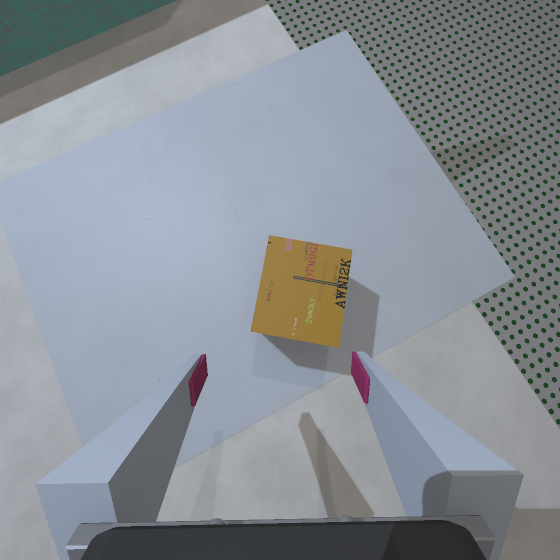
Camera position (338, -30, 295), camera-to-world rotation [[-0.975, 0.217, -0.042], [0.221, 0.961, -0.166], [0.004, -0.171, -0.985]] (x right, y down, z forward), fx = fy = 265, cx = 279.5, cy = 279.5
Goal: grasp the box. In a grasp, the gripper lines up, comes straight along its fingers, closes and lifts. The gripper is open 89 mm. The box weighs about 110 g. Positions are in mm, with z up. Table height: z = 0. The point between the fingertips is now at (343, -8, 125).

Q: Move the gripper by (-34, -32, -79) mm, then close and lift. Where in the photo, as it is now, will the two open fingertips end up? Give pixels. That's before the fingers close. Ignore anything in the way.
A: (259, 309) and (354, 308)

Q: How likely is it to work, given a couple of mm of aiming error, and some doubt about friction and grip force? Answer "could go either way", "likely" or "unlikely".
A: unlikely

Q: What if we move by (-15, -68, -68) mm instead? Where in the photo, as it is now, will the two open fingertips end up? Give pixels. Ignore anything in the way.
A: (229, 274) and (327, 272)

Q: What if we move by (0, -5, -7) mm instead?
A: (208, 355) and (346, 353)

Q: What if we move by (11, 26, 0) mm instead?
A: (197, 413) and (345, 410)

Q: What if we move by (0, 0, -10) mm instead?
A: (211, 362) and (347, 359)

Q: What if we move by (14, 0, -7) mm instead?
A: (189, 367) and (328, 365)

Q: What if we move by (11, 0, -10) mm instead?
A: (194, 366) and (331, 363)

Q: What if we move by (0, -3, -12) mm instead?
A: (211, 357) and (345, 355)

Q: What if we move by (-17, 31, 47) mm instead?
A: (230, 444) and (438, 440)
